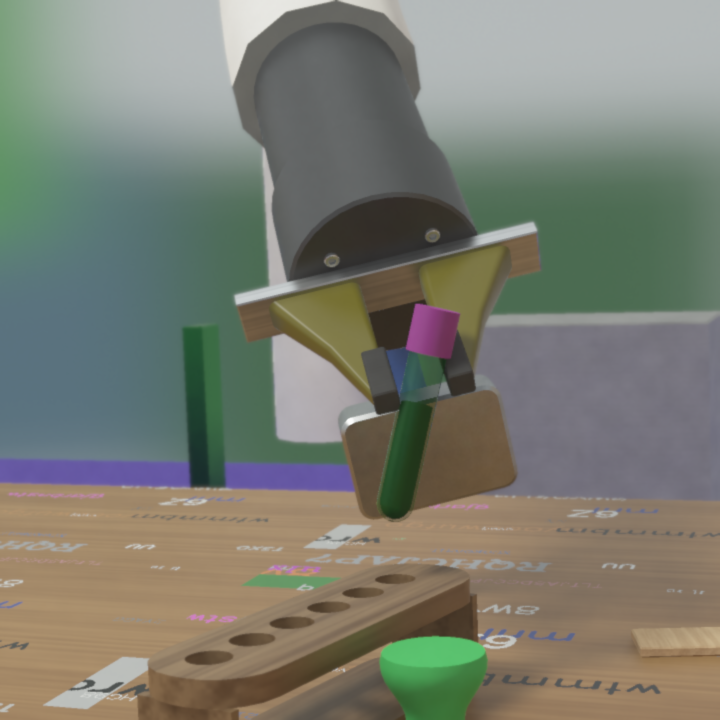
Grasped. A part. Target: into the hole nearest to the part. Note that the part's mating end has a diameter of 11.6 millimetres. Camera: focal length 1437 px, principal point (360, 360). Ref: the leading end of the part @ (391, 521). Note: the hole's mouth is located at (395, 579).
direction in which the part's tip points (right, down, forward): [-0.21, 0.97, 0.09]
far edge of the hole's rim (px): (394, 574)

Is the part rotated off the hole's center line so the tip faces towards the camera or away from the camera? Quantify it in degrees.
0°
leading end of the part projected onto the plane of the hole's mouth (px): (393, 577)
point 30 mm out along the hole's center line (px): (391, 482)
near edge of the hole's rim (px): (395, 584)
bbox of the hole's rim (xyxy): [374, 574, 415, 584]

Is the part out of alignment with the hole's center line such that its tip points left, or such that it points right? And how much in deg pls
left, 14°

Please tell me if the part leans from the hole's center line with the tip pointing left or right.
left
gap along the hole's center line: 17.8 mm

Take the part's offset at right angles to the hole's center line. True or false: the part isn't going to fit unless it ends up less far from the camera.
True

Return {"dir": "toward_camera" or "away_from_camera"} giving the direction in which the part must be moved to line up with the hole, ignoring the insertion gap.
{"dir": "toward_camera"}
